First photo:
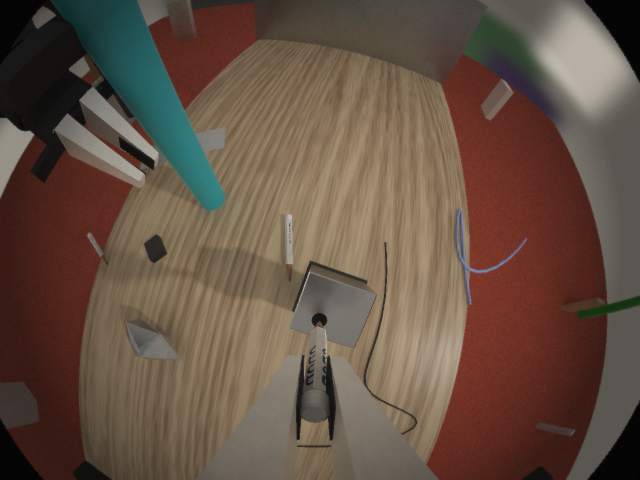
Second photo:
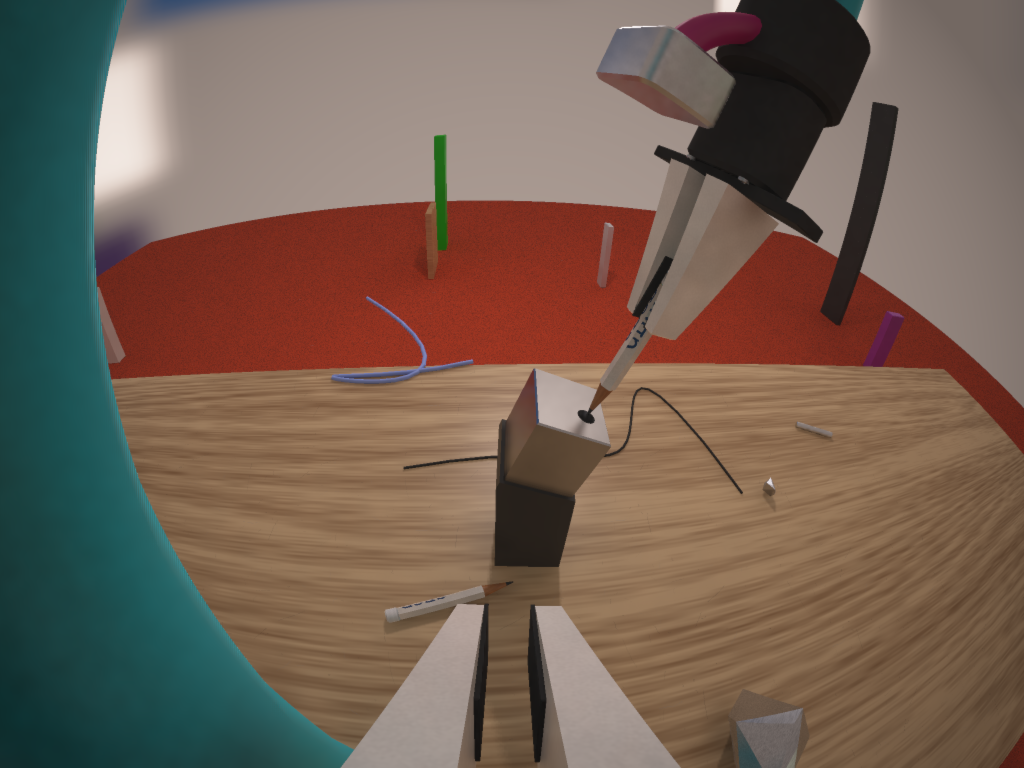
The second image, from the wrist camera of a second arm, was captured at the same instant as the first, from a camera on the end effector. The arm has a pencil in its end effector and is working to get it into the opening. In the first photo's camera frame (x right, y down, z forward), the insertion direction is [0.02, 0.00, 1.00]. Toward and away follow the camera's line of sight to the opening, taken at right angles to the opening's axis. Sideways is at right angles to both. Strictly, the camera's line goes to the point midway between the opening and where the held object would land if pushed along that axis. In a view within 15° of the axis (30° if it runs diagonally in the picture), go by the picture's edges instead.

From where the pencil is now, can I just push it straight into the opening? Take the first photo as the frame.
Yes. It's lined up and straight, so push it straight in.
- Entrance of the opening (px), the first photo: [319, 320]
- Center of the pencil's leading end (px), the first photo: [319, 320]
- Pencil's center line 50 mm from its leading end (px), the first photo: [317, 355]
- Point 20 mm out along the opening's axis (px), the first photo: [319, 331]
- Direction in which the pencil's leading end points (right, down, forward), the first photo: [0.03, 0.00, 1.00]
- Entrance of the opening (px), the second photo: [586, 416]
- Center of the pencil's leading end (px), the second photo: [587, 415]
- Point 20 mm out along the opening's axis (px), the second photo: [603, 390]
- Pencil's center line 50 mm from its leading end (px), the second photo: [633, 344]
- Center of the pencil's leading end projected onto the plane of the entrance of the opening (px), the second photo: [586, 416]
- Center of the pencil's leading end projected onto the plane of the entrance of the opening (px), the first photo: [319, 320]
